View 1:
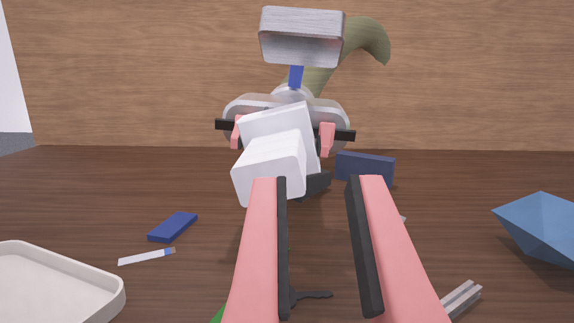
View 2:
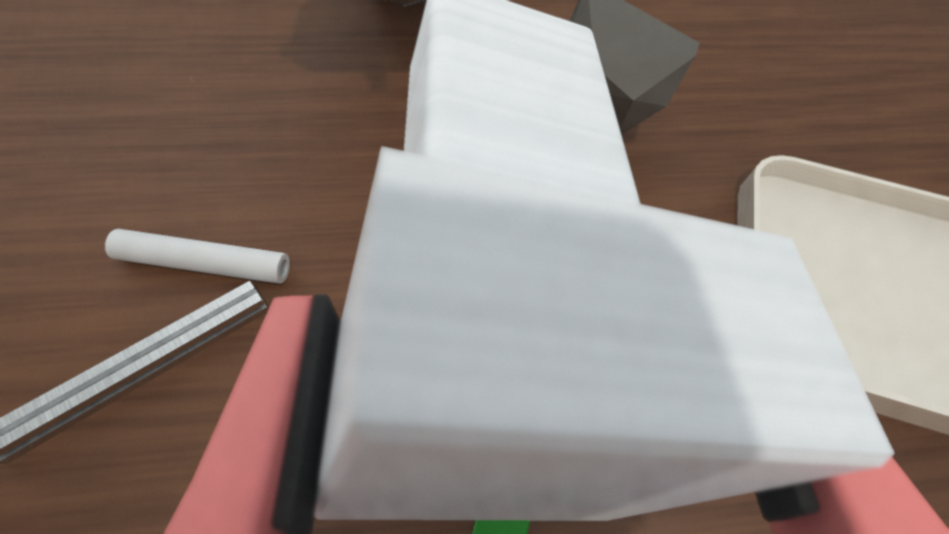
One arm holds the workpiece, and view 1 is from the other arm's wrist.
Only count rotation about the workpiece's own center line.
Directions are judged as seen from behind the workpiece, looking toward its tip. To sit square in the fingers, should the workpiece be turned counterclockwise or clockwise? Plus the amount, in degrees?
counterclockwise, 18 degrees

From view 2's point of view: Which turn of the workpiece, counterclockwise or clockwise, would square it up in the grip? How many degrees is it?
counterclockwise, 18 degrees

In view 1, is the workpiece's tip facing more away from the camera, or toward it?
toward

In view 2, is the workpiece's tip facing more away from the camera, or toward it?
away

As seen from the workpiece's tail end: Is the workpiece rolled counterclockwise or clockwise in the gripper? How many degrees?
clockwise, 18 degrees
